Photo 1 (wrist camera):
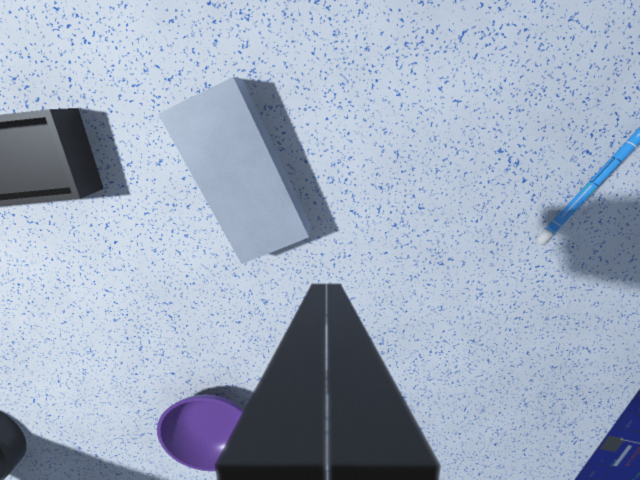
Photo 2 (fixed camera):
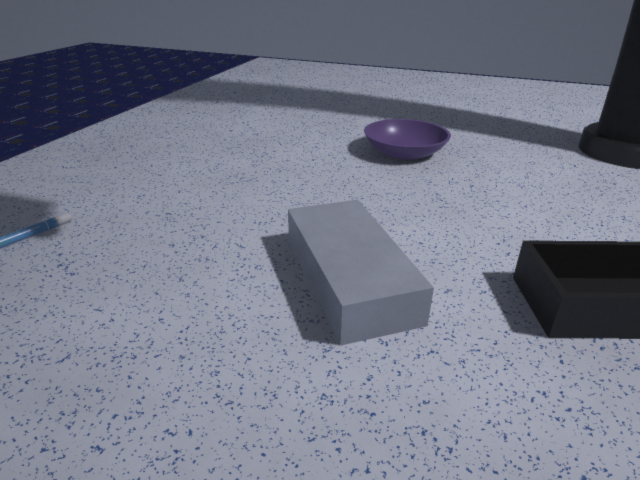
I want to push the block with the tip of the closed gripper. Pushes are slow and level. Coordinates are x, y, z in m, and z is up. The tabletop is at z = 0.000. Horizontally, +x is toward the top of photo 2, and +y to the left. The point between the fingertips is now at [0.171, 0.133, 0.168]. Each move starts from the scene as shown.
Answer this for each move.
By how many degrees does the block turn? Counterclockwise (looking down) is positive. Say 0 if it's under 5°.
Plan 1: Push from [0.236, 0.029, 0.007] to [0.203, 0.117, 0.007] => 42
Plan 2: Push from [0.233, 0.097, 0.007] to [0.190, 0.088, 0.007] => 0
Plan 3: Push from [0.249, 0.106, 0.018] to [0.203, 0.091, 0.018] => 0
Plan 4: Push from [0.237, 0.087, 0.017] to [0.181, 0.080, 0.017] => 0
